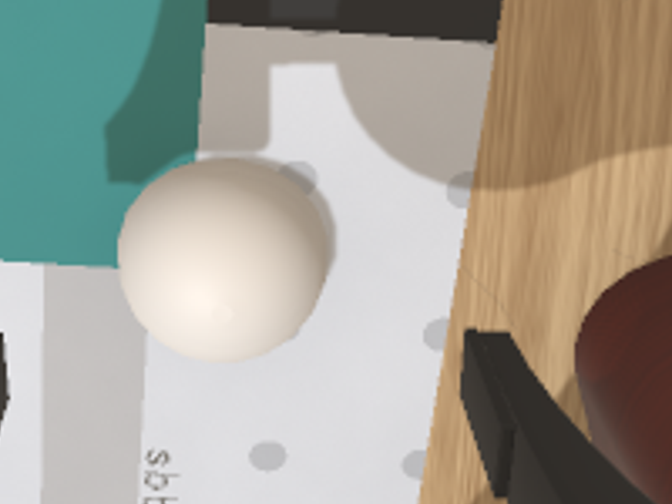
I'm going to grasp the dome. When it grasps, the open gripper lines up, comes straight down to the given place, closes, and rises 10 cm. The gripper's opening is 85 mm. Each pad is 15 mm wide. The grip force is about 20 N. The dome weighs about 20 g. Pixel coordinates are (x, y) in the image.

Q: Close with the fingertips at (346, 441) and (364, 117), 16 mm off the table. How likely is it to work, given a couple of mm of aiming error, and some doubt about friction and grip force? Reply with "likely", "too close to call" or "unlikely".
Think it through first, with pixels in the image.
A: Way in: clear.
Between the pads: nothing. They close 3 mm to the side of it.
Answer: unlikely
